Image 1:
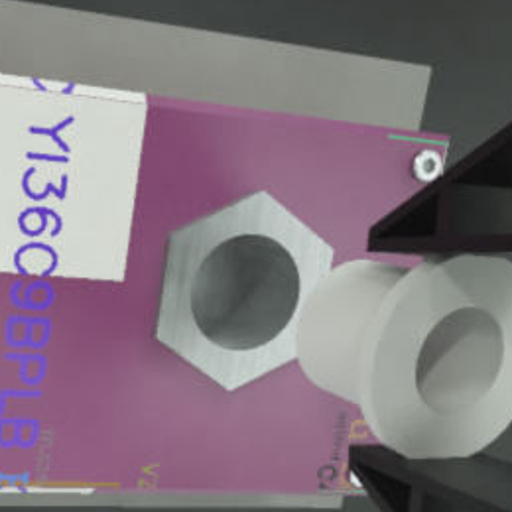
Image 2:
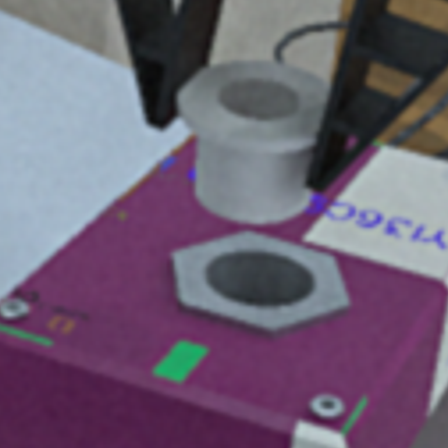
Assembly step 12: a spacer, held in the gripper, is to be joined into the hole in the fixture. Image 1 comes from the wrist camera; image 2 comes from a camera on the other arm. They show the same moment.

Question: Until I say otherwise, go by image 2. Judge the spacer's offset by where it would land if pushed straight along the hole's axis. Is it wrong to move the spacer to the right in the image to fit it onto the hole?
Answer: No
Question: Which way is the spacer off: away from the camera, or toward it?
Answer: toward
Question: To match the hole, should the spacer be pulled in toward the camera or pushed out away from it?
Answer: Pushed out
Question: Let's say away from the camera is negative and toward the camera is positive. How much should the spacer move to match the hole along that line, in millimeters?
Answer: -5.2 mm
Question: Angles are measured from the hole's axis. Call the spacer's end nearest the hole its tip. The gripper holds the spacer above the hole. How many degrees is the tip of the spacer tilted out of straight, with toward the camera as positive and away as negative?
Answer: -5.7°
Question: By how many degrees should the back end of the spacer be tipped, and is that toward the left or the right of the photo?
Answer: 1.8°, toward the right.
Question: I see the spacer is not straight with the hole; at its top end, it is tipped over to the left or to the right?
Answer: It is tipped to the left.
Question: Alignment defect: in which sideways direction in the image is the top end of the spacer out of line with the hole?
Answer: Left
